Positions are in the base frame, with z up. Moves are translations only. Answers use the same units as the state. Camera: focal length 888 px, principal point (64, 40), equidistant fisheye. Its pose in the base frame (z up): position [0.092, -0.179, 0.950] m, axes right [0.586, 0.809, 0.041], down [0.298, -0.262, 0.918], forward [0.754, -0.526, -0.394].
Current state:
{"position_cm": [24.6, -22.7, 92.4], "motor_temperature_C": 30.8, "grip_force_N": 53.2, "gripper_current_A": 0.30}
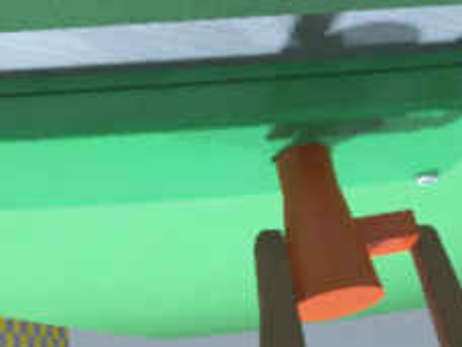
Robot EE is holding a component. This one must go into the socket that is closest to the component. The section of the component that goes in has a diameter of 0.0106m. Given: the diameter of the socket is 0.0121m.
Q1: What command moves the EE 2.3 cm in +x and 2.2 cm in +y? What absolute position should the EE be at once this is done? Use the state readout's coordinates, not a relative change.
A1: [26.9, -20.5, 92.4]
